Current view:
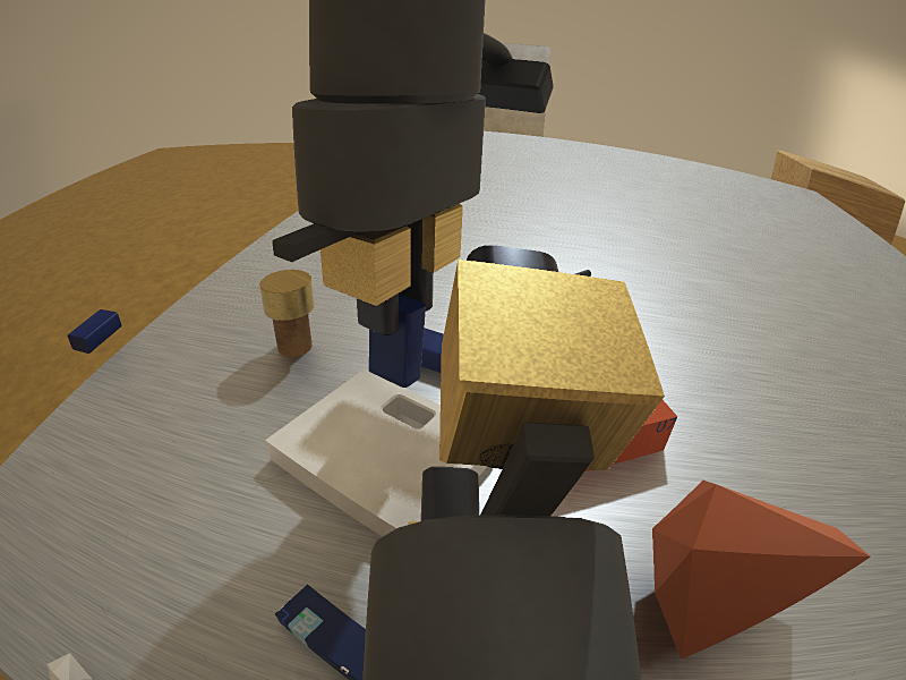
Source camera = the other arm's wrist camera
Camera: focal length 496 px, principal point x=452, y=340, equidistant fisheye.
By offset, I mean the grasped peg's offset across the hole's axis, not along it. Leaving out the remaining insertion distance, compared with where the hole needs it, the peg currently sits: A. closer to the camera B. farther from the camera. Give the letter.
B
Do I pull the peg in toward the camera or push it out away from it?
Pull it in toward the camera, 3.3 mm.
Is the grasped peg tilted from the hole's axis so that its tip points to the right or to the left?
Left
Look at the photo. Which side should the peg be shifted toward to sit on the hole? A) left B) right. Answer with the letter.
B
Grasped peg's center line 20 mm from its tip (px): x=396, y=336
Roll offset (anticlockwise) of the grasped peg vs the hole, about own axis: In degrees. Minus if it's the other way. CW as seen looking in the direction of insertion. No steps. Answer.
0
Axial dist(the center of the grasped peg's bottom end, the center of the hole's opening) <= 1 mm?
No
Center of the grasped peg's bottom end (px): x=394, y=373
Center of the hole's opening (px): x=408, y=411
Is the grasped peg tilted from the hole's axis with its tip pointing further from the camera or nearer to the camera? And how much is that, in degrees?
Nearer, 5°
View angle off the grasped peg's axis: 58°
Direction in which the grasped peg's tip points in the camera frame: [-0.09, 0.88, 0.47]
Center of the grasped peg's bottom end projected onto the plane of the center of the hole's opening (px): x=395, y=406
